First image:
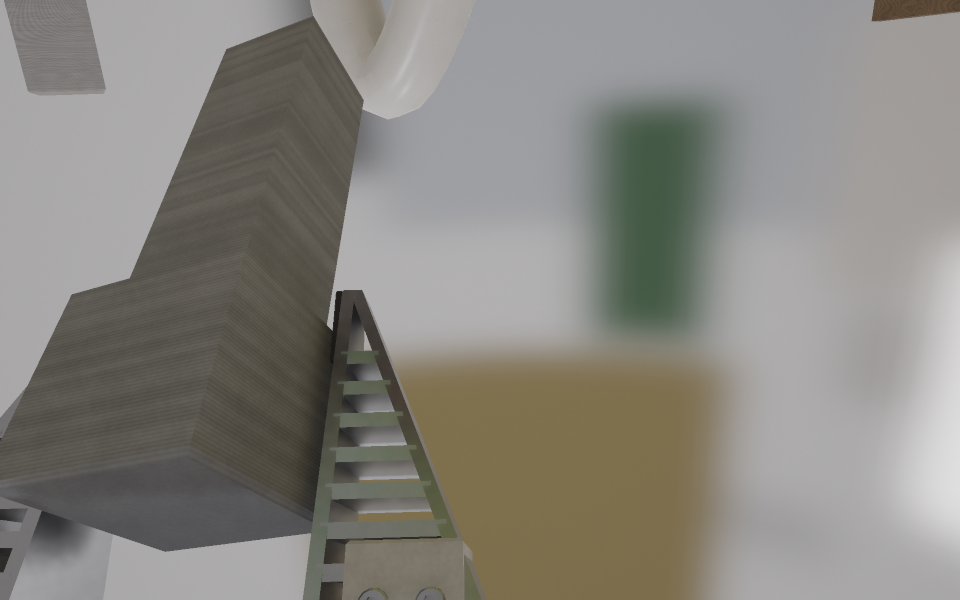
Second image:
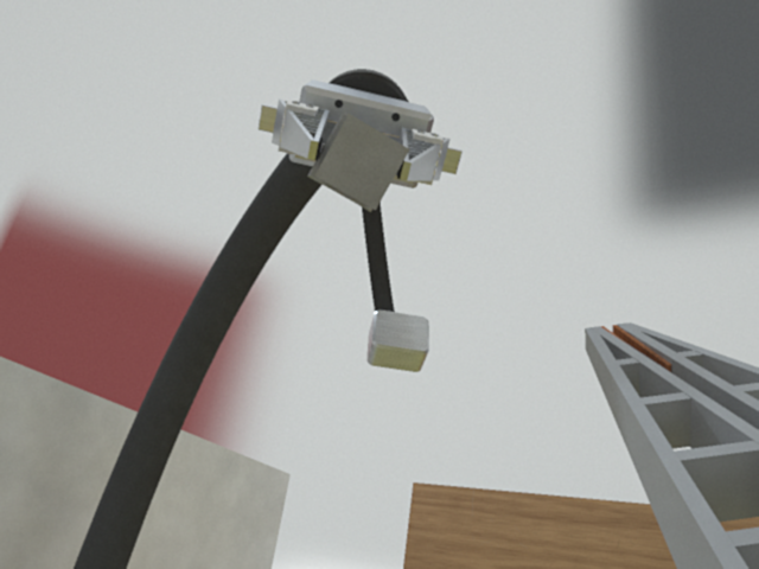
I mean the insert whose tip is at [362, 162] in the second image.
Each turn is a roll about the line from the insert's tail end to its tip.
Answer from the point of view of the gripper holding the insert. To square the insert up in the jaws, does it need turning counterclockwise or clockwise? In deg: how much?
clockwise, 17 degrees
